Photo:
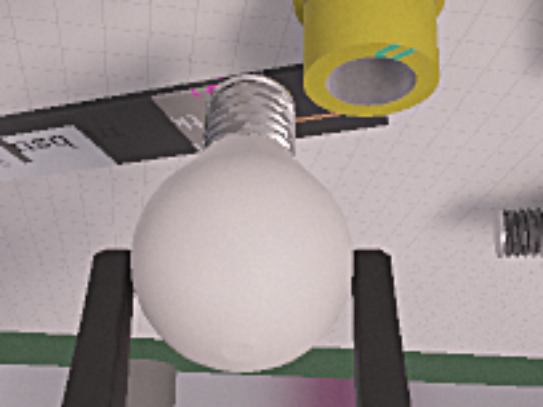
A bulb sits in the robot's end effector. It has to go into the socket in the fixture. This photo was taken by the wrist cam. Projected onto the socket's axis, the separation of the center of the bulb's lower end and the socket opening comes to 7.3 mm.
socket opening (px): (371, 82)
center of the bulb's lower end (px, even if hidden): (251, 109)
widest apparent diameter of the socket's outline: 90 px
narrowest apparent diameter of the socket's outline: 48 px
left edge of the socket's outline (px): (326, 83)
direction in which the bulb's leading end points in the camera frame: [0.01, -0.77, 0.63]
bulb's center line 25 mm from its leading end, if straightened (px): (248, 232)
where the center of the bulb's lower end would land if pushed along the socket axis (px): (252, 75)

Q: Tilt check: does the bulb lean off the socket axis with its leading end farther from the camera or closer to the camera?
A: farther

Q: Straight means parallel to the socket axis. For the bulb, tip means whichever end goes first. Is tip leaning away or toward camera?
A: away

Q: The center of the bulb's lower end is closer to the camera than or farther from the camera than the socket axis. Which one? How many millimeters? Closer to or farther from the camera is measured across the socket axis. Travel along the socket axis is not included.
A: 3.0 mm closer

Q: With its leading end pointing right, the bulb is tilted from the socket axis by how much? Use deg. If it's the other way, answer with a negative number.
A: -1
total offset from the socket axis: 23.1 mm
